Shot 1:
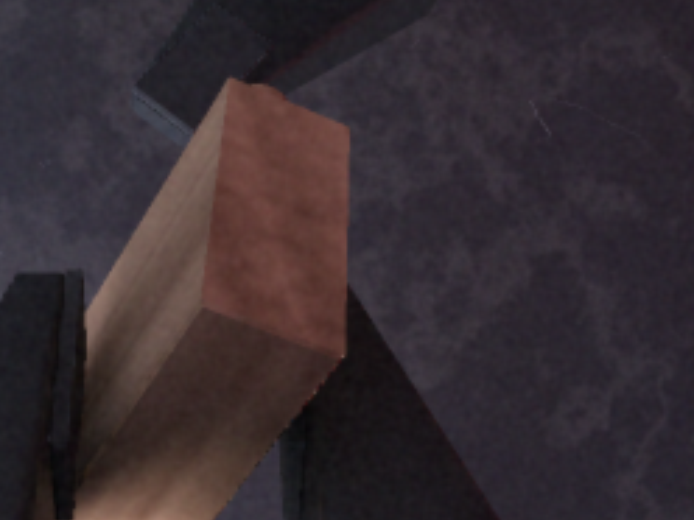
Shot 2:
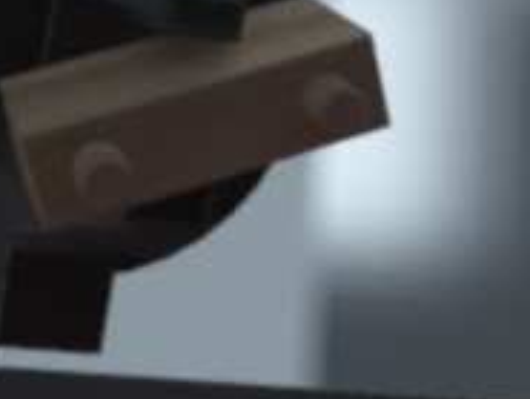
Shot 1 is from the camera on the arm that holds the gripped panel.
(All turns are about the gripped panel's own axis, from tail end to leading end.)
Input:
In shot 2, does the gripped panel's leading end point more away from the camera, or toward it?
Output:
toward

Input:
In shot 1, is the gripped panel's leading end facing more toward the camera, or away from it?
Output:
away

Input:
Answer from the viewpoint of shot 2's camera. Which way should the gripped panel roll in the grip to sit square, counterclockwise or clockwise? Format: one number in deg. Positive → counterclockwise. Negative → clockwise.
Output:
-24

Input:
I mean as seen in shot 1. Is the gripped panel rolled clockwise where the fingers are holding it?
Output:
yes
